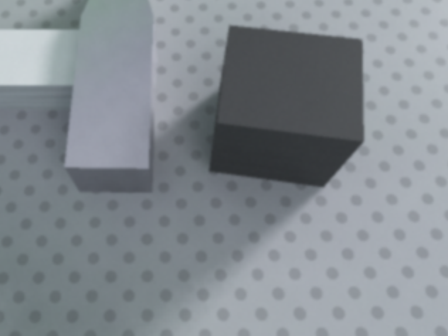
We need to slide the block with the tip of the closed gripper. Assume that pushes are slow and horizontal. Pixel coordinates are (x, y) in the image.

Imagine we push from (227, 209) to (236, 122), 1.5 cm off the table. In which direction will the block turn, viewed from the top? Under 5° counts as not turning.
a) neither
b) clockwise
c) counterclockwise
b
